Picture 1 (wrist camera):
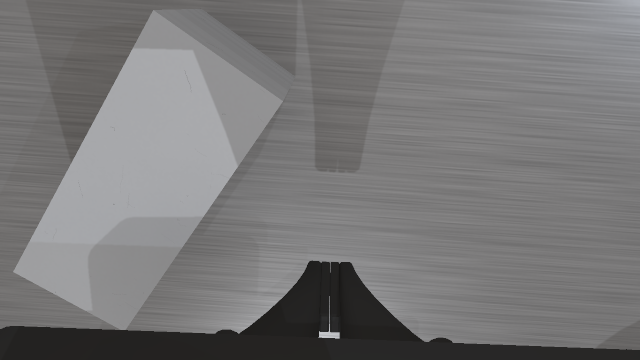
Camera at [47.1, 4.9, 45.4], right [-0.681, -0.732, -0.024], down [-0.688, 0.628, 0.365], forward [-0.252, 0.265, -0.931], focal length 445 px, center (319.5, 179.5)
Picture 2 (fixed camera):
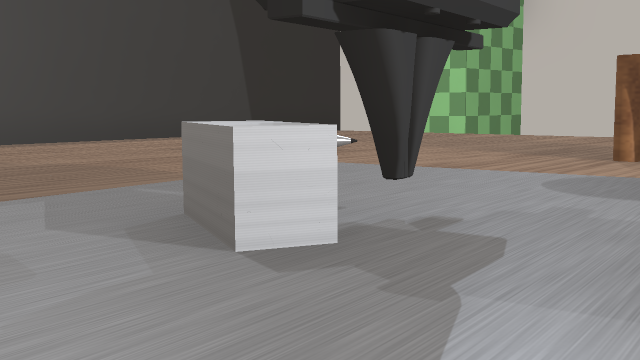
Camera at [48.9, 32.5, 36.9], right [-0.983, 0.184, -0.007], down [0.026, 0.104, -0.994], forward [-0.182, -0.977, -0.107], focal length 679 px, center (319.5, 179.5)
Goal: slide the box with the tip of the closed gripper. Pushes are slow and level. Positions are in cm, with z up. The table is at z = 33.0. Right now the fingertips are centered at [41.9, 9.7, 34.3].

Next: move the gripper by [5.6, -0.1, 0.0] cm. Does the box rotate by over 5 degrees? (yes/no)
yes

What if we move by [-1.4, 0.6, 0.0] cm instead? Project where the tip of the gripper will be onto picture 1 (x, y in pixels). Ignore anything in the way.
[345, 310]

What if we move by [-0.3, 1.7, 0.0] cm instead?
[293, 307]

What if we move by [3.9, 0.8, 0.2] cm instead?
[208, 199]

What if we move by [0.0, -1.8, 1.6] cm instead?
[383, 264]
